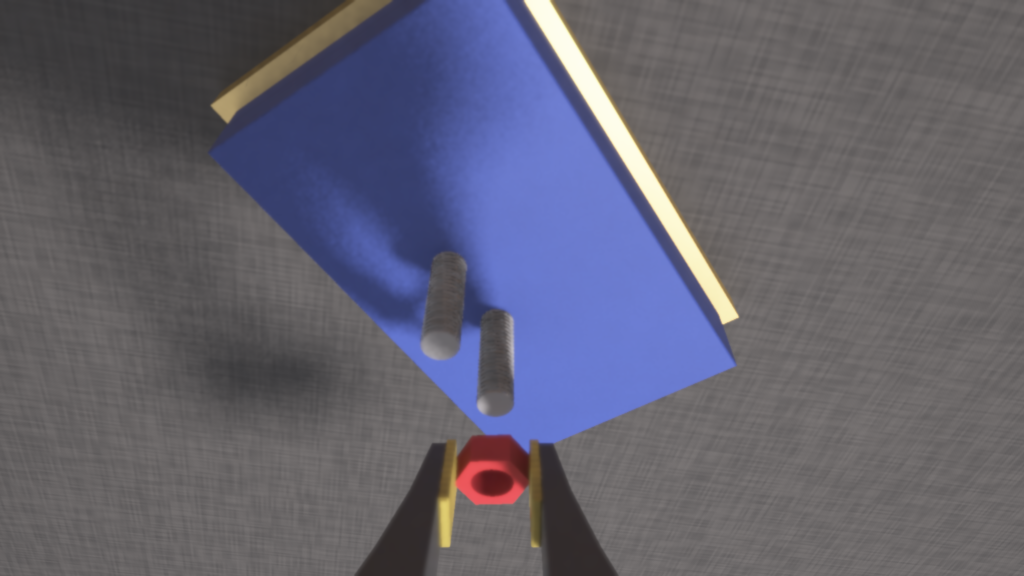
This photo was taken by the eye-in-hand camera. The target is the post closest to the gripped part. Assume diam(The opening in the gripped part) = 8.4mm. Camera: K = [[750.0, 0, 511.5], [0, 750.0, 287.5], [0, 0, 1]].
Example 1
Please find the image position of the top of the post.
(495, 404)
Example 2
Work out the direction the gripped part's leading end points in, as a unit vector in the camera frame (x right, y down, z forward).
[0.01, -0.61, 0.80]
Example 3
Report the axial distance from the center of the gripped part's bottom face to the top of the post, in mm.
10.6 mm
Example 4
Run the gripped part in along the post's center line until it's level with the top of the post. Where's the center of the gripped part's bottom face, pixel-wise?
(494, 416)
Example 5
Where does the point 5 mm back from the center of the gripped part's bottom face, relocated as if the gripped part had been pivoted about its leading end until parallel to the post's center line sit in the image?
(492, 475)
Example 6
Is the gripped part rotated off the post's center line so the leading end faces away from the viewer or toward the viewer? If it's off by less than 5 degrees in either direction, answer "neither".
neither
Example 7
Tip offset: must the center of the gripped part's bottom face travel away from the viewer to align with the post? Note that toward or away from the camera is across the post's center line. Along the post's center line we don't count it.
no
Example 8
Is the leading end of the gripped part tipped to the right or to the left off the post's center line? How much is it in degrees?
right, 0.6 degrees
